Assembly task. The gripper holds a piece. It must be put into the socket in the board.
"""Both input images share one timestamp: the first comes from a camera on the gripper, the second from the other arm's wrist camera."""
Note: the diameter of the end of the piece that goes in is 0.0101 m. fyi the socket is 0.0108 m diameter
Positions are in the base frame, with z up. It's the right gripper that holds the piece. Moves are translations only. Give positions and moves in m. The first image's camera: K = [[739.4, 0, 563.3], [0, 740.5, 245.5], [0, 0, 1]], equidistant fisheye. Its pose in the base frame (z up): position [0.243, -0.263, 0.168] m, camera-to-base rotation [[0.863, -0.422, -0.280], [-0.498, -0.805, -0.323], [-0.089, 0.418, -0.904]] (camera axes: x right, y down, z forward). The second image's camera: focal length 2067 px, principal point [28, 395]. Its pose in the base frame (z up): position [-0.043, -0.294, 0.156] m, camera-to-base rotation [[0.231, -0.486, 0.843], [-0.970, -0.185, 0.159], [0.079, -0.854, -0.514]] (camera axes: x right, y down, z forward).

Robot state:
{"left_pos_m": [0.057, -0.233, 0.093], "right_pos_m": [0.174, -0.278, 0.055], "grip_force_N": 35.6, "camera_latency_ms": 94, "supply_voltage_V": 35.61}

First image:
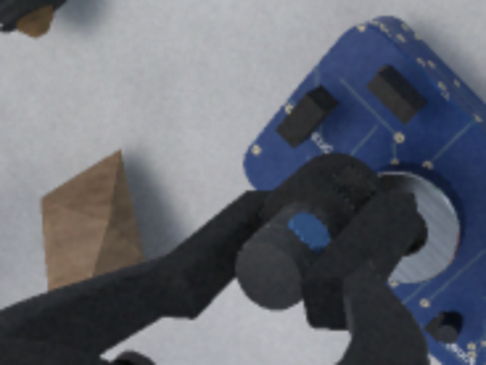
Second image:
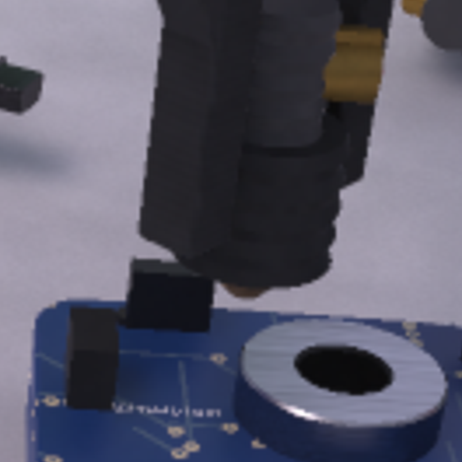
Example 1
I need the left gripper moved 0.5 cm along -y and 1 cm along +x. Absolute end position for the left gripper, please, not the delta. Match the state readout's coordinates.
[0.067, -0.238, 0.093]
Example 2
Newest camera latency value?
94 ms
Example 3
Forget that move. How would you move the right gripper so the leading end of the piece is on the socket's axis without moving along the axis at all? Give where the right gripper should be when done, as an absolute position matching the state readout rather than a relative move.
[0.174, -0.291, 0.055]
